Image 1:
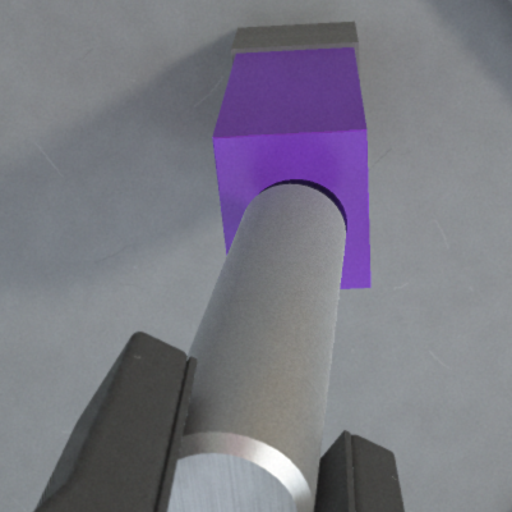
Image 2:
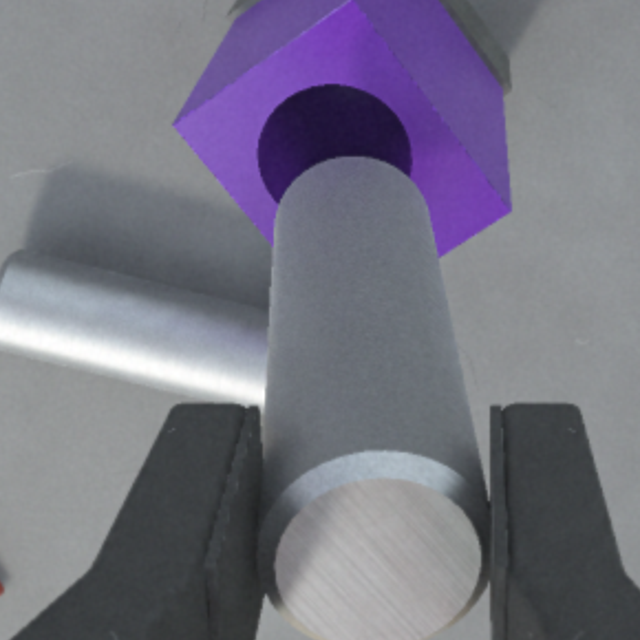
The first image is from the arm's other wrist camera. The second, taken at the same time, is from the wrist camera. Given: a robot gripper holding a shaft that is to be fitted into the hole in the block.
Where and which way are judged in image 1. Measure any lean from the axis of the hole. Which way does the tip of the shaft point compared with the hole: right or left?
Right

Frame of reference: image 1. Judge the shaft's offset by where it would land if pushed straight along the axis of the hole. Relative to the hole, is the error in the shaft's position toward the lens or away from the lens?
Toward the lens

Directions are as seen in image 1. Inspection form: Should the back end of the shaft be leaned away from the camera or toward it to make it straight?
The back end should be leaned 3° away from the camera.

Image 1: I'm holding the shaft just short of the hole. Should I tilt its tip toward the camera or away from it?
Toward the camera.

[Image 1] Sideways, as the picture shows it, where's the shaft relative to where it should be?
Too far left

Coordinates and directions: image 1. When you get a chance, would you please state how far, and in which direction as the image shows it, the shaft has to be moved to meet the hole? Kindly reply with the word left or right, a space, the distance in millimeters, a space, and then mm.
right 0.6 mm

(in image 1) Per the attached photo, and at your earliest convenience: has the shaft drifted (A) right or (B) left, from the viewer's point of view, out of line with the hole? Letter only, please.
B
